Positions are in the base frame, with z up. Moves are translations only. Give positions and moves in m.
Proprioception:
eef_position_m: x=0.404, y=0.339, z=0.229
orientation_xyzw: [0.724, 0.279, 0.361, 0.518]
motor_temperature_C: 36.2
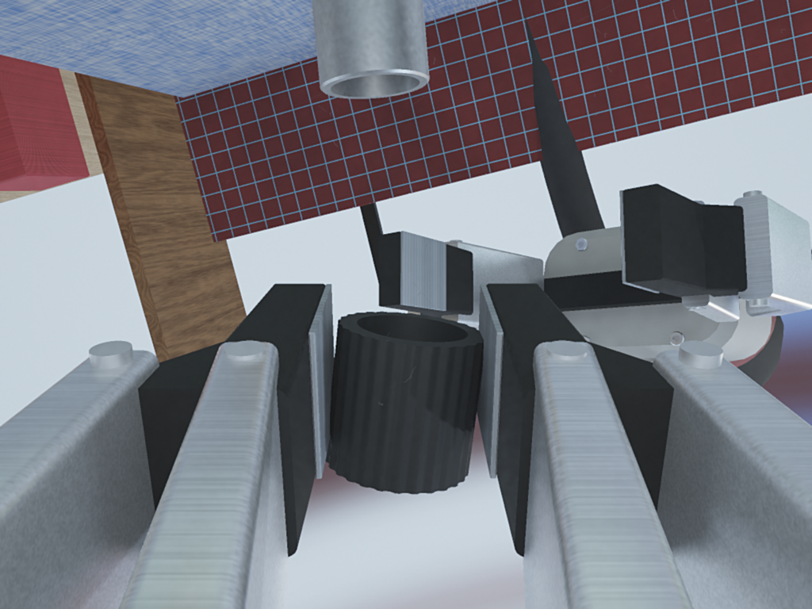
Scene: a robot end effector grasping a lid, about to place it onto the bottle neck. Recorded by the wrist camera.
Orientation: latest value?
[0.724, 0.279, 0.361, 0.518]

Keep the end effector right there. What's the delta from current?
x=0.000, y=0.000, z=0.000
